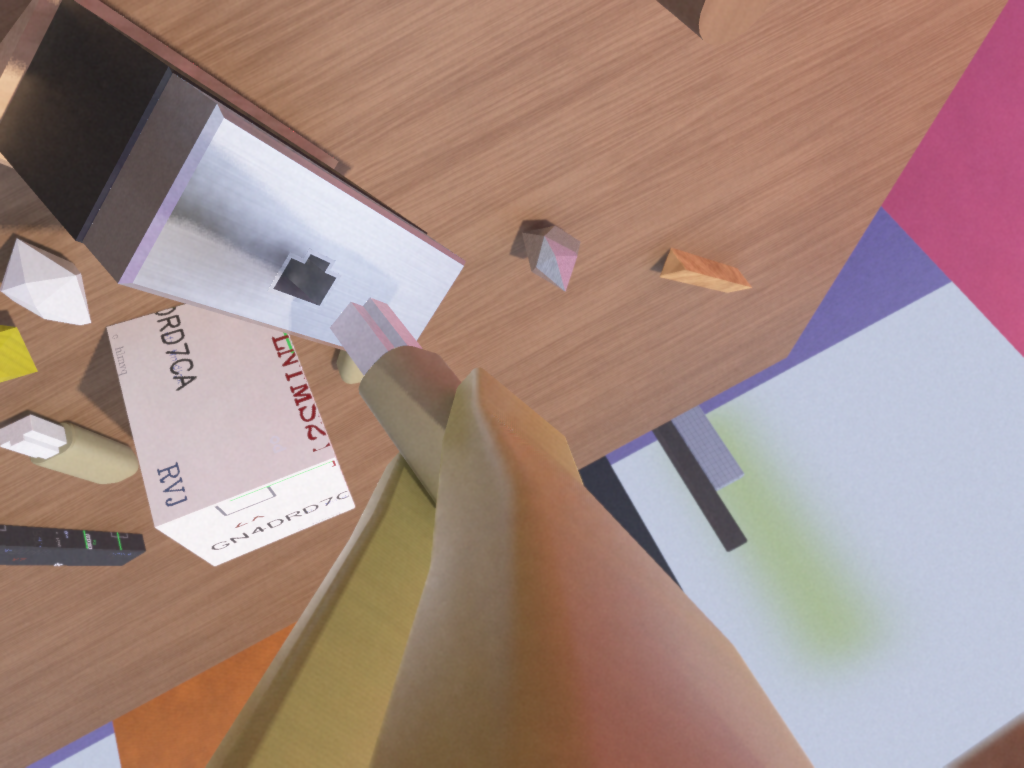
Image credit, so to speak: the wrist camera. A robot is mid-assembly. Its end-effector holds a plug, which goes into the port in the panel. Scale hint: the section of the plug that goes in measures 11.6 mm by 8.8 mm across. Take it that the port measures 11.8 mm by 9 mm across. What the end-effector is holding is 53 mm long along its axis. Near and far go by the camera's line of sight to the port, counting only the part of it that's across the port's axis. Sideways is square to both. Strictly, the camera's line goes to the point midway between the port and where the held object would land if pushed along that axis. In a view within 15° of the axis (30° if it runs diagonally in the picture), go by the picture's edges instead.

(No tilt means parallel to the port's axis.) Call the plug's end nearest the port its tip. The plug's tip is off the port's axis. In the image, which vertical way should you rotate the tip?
Down

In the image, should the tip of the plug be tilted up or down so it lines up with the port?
down

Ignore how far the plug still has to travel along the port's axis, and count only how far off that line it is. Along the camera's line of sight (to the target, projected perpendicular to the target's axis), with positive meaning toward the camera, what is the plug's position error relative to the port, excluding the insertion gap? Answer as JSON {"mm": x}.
{"mm": -5}

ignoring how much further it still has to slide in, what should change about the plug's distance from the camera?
make it closer

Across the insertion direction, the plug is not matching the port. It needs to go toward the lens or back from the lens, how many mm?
Toward the lens, 5 mm.
